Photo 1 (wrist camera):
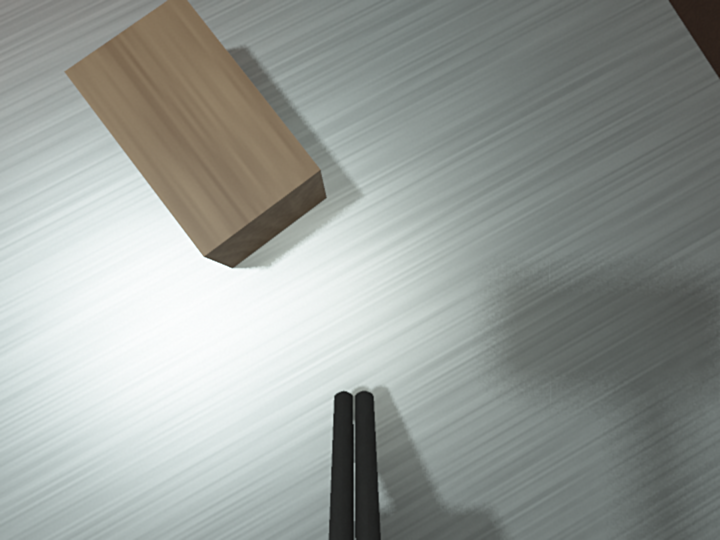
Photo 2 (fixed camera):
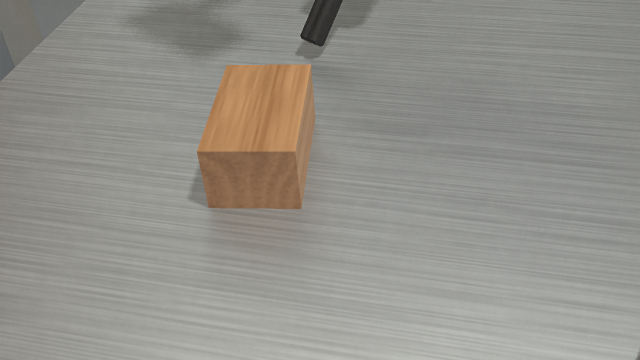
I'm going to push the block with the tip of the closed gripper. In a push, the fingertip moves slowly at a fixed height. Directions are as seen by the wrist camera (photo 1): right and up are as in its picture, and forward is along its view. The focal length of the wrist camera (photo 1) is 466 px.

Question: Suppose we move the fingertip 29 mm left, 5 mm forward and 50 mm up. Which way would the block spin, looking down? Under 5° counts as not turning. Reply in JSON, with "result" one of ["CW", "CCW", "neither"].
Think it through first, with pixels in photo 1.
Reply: The push goes from (353, 399) to (254, 221).
In photo 1, it goes mostly up.
The center of mass is at (208, 141). Projected to the push's height, it's at (213, 147).
The push's line passes through the center of mass.
Pushing up, through the center of mass, slides it with almost no turn.
Answer: {"result": "neither"}

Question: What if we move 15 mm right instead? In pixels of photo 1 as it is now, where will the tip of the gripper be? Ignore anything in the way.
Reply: (406, 399)
